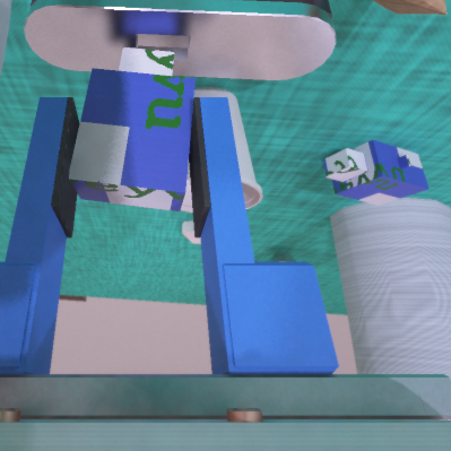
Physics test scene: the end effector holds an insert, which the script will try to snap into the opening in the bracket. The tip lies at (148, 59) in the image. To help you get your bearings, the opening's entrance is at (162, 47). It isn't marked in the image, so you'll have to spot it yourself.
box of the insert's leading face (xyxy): [124, 47, 173, 70]
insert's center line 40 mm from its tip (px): (130, 183)
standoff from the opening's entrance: 3 mm
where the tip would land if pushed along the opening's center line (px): (149, 51)
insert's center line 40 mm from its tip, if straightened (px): (139, 179)

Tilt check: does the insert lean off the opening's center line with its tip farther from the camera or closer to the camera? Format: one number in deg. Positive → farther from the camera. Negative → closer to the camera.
-5

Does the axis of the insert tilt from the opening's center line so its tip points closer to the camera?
yes

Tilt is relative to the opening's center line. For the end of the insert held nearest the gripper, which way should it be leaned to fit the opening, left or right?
right

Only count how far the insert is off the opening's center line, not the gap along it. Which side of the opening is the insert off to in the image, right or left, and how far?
Left, 4 mm

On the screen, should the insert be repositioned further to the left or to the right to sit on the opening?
It should be repositioned further to the right.

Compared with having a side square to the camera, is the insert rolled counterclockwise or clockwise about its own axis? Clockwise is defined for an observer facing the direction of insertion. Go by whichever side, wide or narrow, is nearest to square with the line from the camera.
counterclockwise

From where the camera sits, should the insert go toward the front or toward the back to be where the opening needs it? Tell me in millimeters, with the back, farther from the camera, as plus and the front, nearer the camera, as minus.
-2 mm

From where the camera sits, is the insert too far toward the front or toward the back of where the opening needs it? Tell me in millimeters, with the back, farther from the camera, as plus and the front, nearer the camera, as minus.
+2 mm
